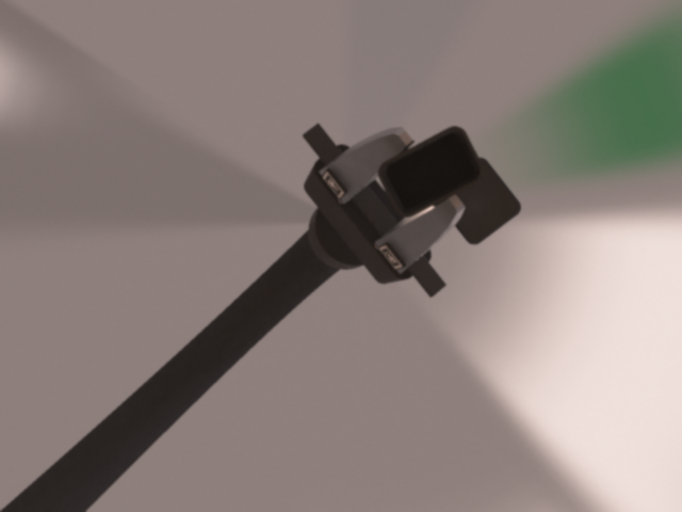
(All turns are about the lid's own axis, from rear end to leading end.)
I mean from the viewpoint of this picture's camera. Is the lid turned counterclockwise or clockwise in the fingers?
Clockwise
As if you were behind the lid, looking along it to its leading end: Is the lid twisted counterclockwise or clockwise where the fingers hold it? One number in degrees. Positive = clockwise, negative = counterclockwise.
-11
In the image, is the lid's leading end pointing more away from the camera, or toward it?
Toward
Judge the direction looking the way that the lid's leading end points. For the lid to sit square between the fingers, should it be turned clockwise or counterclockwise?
Clockwise
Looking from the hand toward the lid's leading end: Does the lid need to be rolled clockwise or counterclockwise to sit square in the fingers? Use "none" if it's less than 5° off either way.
Clockwise
